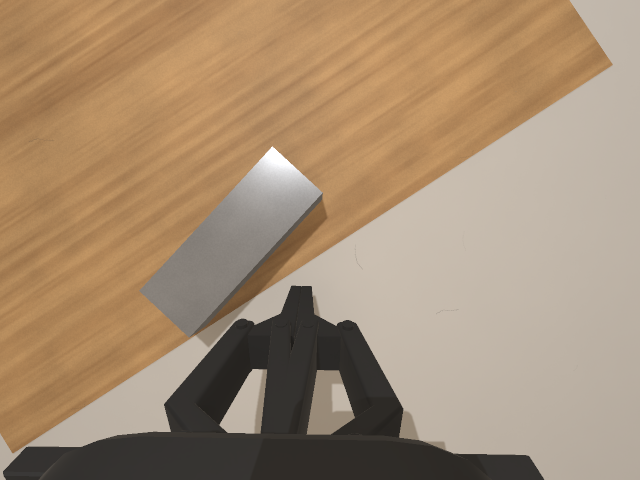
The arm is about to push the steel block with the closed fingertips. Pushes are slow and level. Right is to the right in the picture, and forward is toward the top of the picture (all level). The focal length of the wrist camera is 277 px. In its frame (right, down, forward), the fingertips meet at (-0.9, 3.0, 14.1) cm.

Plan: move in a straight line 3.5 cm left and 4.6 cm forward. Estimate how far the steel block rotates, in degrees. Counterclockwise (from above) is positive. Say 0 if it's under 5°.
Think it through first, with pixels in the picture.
The push goes from (301, 299) to (233, 209).
In the picture, it goes mostly up.
The center of mass is at (237, 241).
The push's line passes right of the center of mass.
Pushing up, right of the center of mass, turns it counterclockwise.
Answer: 37

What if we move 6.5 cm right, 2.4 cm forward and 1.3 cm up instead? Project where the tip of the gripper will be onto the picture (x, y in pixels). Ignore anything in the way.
(441, 254)

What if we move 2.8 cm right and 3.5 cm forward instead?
(356, 230)
